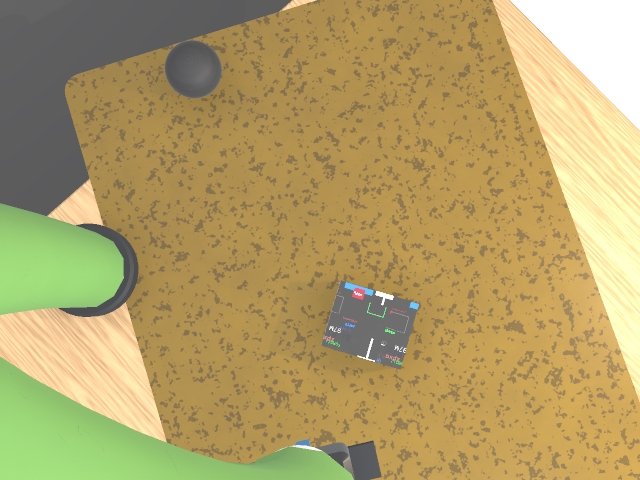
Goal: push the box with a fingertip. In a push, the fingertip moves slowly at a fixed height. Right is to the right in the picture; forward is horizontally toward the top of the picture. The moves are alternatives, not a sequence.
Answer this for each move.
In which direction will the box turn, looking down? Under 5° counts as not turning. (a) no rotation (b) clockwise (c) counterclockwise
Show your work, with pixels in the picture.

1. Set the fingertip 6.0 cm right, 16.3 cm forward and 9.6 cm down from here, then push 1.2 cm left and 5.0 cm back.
Center of mass: [369, 324]
Path: [368, 257] to [355, 309]
Looking along the push, its line passes 1.6 cm right of the center of mass.
Pushing on the right turns it counterclockwise.
Answer: c

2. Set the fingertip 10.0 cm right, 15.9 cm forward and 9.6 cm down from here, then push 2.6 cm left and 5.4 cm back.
Center of mass: [369, 324]
Path: [408, 261] to [382, 317]
Looking along the push, its line passes 0.9 cm left of the center of mass.
Pushing on the left turns it clockwise.
Answer: b
